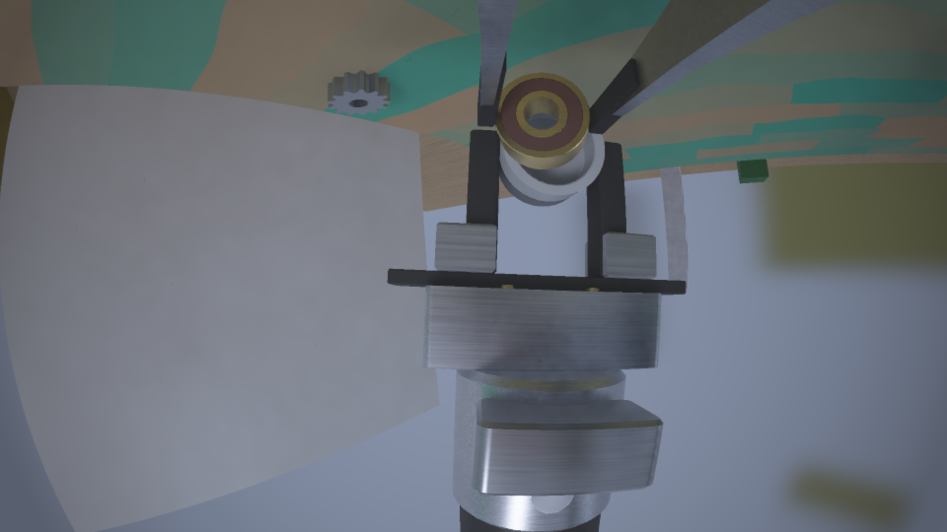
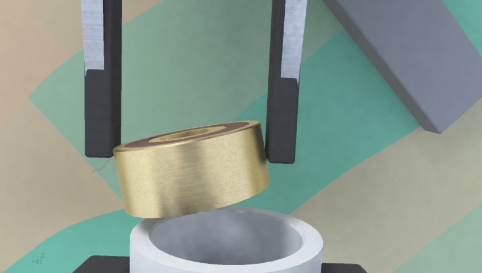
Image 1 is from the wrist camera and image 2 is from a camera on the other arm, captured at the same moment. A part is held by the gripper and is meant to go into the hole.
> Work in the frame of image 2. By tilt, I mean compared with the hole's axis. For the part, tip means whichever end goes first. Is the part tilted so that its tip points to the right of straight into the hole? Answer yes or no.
yes

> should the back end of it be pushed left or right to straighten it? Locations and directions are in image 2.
right

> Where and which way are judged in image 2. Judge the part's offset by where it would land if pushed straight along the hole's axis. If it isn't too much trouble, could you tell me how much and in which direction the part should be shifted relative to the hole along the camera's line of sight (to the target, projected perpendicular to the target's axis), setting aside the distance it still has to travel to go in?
3.3 mm toward the camera

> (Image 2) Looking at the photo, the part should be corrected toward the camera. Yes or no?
Yes

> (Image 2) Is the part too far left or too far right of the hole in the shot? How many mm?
Left, 6.8 mm
